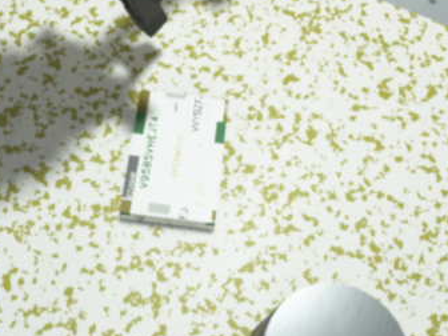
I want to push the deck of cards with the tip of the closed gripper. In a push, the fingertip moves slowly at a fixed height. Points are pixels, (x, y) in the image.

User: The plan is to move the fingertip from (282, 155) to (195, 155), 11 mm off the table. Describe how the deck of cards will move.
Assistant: It slides along with almost no turn.
